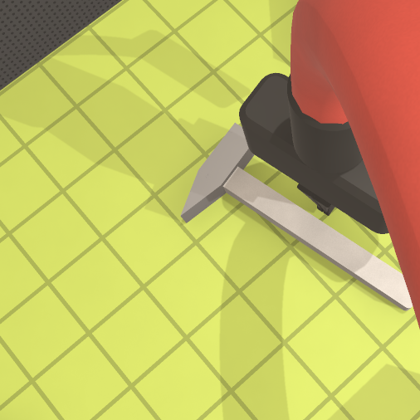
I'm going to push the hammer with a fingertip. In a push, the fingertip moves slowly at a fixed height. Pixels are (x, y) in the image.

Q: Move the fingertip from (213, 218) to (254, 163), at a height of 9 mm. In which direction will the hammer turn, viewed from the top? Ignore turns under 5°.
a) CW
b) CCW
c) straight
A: b
